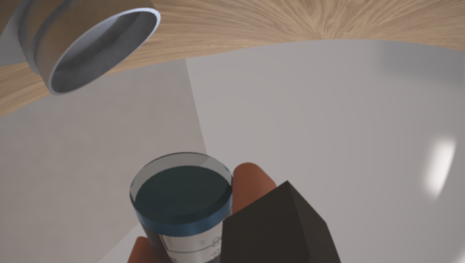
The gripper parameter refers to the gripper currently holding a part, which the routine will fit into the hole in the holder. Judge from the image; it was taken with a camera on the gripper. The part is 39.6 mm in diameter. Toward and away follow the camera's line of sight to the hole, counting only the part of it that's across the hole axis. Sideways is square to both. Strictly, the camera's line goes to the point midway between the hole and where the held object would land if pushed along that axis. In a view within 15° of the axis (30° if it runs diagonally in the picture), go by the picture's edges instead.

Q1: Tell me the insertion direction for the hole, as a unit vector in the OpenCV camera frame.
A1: [-0.51, -0.77, -0.38]
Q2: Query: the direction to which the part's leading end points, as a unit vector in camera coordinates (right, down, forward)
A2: [0.02, -0.85, -0.53]
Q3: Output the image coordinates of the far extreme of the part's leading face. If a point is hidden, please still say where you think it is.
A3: [169, 154]
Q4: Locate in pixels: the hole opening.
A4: [105, 53]
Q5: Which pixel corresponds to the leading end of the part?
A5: [179, 178]
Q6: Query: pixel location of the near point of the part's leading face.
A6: [195, 212]
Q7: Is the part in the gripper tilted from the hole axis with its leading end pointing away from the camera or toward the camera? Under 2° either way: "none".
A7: toward
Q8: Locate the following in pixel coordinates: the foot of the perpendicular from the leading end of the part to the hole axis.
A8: [187, 171]
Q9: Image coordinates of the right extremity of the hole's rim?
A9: [156, 22]
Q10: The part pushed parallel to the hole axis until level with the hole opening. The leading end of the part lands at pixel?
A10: [95, 60]
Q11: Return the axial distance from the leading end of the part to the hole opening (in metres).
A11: 0.0516
